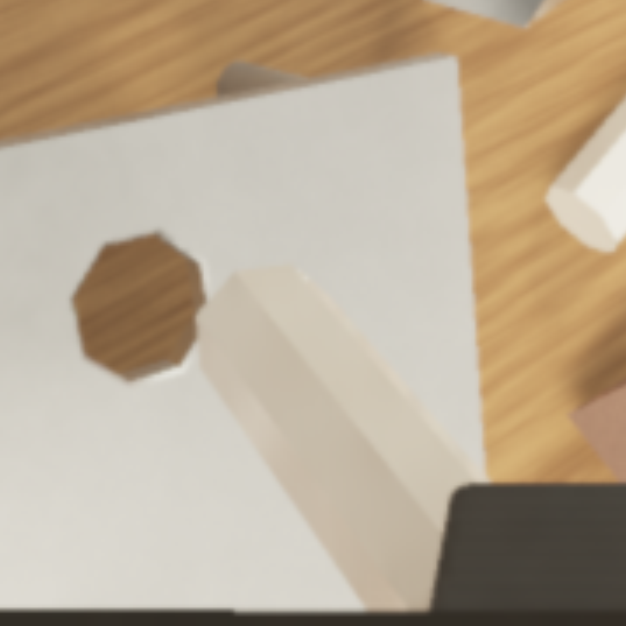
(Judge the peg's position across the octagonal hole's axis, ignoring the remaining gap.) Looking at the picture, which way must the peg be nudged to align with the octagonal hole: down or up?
Down
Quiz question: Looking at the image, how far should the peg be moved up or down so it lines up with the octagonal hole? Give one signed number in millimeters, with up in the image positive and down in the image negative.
-2.2 mm
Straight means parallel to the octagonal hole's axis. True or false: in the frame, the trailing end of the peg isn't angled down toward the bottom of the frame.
False
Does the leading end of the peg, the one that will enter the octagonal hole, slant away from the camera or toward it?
away
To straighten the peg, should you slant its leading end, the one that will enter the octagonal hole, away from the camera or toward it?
toward
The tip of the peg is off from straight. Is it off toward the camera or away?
away
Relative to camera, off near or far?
Near
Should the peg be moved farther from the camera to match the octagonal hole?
Yes
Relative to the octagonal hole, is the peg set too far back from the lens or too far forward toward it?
Too far forward toward the lens, 1.8 mm.
